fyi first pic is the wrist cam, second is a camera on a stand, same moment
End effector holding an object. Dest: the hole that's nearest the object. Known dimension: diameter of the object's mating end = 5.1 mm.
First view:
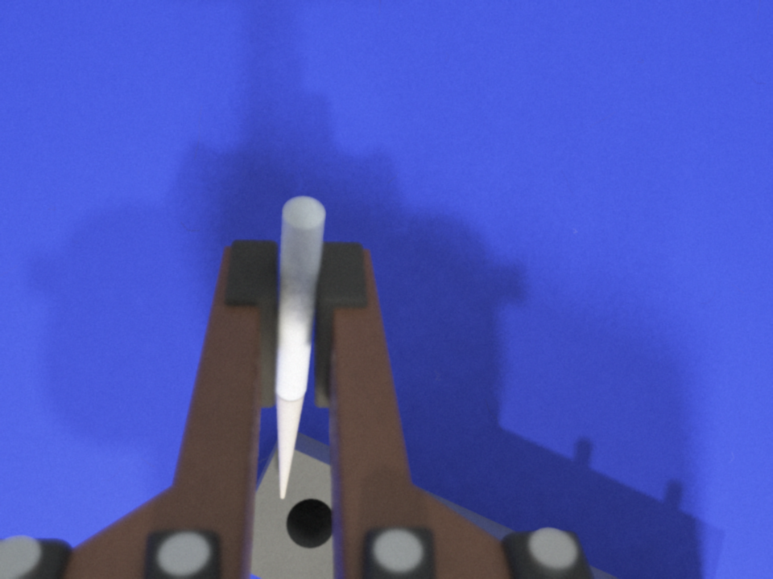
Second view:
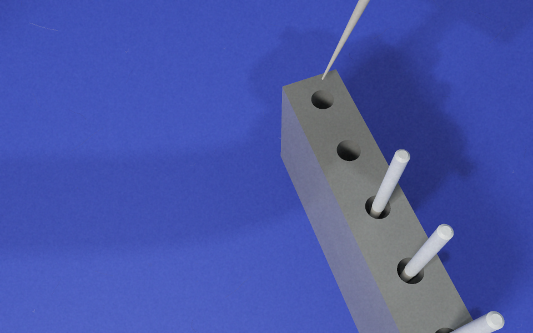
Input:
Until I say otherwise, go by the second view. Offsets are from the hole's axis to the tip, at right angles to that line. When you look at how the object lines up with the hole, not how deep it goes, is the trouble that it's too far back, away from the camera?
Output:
Yes
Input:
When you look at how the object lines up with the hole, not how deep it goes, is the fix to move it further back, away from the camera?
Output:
No
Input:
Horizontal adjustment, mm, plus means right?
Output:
1.4 mm
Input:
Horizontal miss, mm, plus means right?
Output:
-1.4 mm
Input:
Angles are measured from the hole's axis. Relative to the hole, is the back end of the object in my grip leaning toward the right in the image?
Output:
Yes
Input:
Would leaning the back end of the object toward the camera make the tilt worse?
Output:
No
